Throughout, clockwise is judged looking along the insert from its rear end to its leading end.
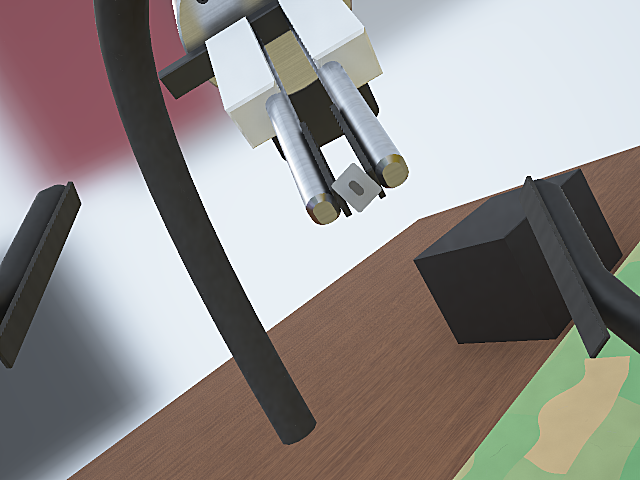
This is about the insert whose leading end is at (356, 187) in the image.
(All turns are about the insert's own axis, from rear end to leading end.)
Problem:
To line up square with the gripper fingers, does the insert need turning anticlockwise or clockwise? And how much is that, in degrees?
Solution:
anticlockwise, 18°

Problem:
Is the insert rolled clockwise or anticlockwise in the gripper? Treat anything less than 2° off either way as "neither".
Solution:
clockwise
